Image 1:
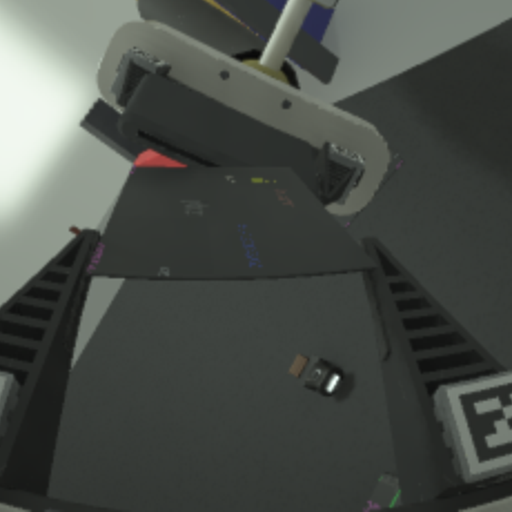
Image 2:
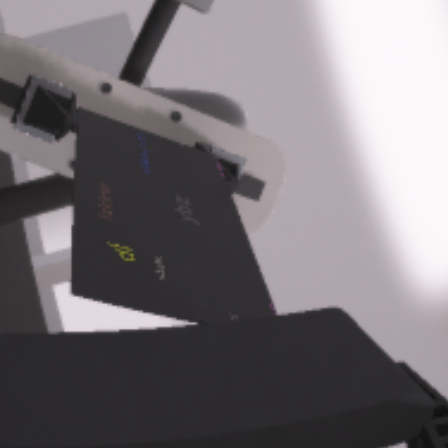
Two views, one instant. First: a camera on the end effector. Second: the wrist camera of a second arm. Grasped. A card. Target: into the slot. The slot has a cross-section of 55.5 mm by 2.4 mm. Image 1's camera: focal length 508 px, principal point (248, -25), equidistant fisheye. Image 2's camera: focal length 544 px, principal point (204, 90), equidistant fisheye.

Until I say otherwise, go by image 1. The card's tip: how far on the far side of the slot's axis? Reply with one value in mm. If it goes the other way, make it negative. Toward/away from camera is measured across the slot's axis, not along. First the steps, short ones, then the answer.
Image 1: tip at (211, 168), slot at (210, 165)
Image 2: tip at (187, 320), slot at (191, 342)
Let g be the gap along the axis, d the offset away from image 1's camera, and s the offset to the right in image 1
s ≈ 0.7 mm
In image 1 it looks 0.8 mm out along the axis: 0.55 g + 0.83 d = 0.8
In image 2 it looks 5.0 mm out along the axis: 0.53 g - 0.73 d + 0.43 s = 5.0
Solving: g = 5.3 mm, d = -2.6 mm
=> -2.6
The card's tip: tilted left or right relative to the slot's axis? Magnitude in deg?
left, 5°
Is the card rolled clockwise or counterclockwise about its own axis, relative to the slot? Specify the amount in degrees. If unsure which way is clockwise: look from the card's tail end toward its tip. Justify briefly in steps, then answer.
Across its tip, its midline runs from (136, 166) to (285, 167)
Matched to the slot, that would run from (143, 137) to (278, 195)
So it's rolled about 24° counterclockwise
=> counterclockwise, 24°
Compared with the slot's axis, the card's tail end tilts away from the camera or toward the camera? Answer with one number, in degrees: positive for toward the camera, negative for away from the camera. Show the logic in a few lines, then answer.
Tip at (211, 168)
50 mm back along its center line: (221, 216)
If it were straight, that would be at (192, 268)
The difference has a component of 48.6 px toward the camera
At about 2.81 px/mm, that's 48.6 / 2.81 = 17.3 mm
Its tail end leans asin(17.3 / 50) = 20° that way, so its tip points away from the camera
=> 20
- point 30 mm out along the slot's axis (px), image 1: (200, 217)
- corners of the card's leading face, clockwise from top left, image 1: (136, 165), (285, 166), (285, 168), (136, 167)
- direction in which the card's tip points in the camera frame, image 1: [-0.12, 0.13, 0.98]
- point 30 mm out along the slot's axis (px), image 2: (172, 286)
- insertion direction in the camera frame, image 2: [0.19, 0.07, -0.98]
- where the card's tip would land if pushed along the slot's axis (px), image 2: (191, 332)
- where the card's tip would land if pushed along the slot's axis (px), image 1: (213, 160)
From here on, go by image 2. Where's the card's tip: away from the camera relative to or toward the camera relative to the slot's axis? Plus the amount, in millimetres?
toward, 2.5 mm
